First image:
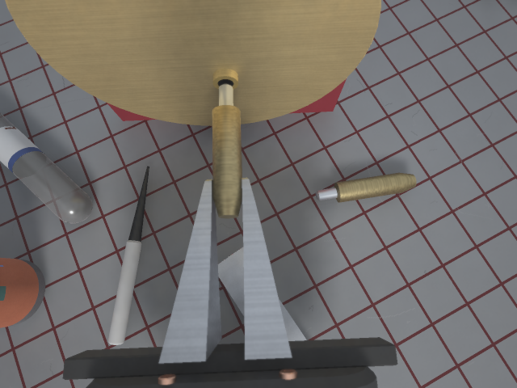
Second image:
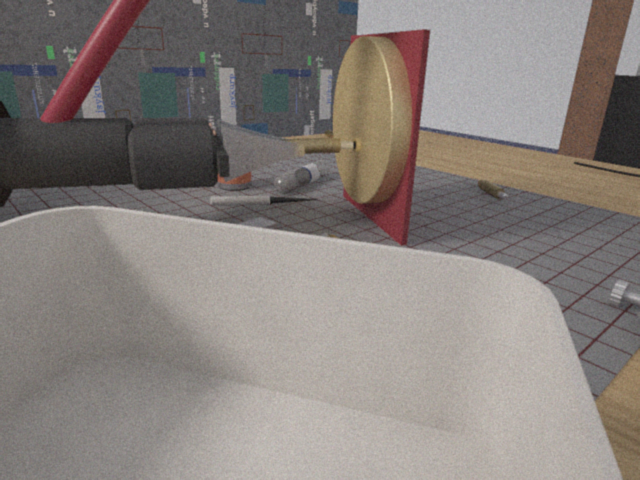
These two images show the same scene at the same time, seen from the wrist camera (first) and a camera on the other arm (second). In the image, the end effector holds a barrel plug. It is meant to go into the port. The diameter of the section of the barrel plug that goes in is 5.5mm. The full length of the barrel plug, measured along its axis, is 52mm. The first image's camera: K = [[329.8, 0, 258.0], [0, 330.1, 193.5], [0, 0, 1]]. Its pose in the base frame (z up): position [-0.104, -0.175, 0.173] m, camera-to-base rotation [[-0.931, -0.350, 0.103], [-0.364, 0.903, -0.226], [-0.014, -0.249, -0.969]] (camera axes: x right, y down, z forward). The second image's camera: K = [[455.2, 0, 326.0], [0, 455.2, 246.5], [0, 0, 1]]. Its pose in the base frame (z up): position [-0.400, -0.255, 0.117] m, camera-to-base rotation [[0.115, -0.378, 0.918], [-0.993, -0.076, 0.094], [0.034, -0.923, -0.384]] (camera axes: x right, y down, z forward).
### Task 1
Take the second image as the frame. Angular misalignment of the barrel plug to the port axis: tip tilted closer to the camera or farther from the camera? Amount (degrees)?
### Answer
0 deg
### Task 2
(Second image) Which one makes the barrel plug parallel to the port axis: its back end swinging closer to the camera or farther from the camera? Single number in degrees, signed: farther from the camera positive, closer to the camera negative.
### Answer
0
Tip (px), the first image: (225, 86)
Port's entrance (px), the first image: (225, 83)
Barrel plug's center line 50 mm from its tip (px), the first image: (228, 212)
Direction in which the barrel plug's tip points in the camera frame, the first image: [-0.04, -0.97, 0.25]
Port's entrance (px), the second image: (354, 145)
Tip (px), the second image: (352, 145)
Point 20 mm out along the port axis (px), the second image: (328, 145)
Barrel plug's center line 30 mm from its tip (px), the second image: (313, 146)
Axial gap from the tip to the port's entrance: 1.3 mm
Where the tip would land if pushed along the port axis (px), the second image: (354, 145)
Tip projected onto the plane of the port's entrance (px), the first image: (225, 83)
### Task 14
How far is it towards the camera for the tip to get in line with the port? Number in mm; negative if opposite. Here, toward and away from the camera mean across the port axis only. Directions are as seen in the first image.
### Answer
0.0
